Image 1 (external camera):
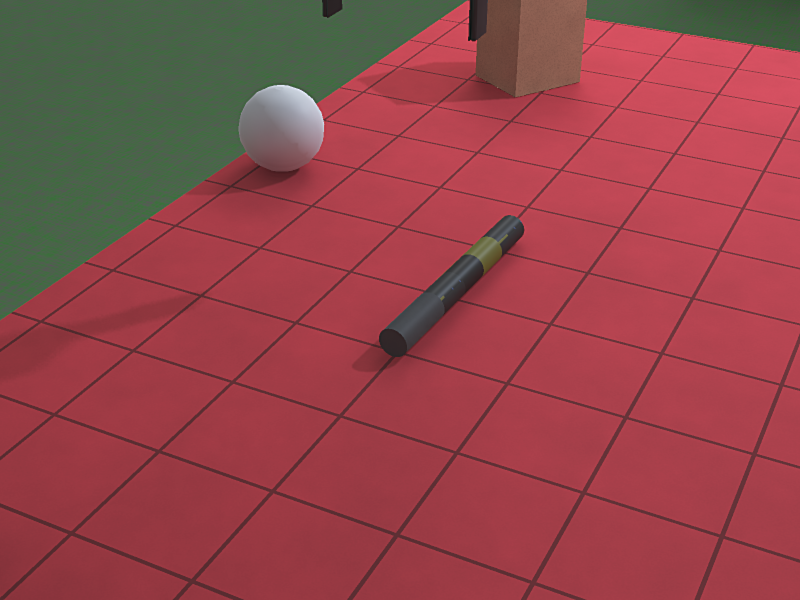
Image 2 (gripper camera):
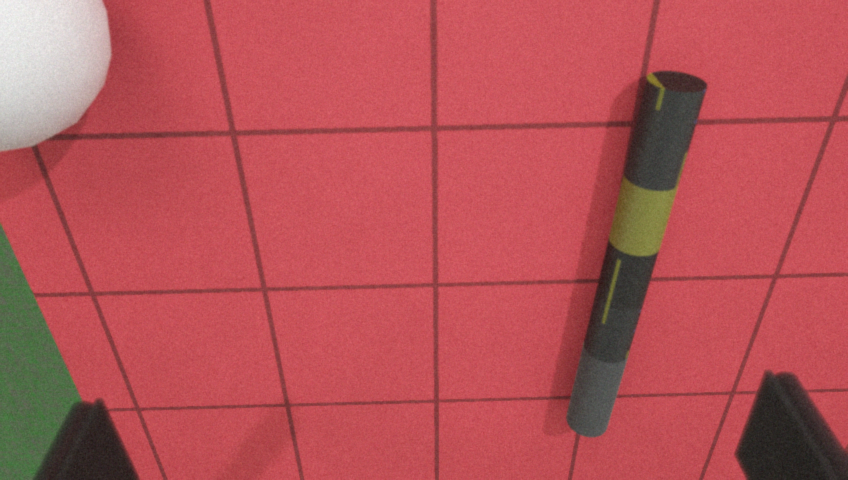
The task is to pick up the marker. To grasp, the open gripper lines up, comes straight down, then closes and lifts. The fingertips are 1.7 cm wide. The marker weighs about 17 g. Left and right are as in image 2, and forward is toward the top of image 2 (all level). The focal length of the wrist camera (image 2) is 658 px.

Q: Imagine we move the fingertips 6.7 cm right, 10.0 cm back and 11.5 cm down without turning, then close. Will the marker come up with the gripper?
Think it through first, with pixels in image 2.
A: Open fingertips: (489, 356) and (720, 346)
Their height above the table: 0.5 cm
Way in: clear.
The fingers overlap it by 1.1 cm from their tips.
Width at the pads: 1.6 cm
Once gripped, the pads press on it head-on.
Weight: about 17 g
Center of mass: (623, 282), 3.3 cm horizontally from the middle of where it's gripped
The pads can hold that.
Answer: Yes
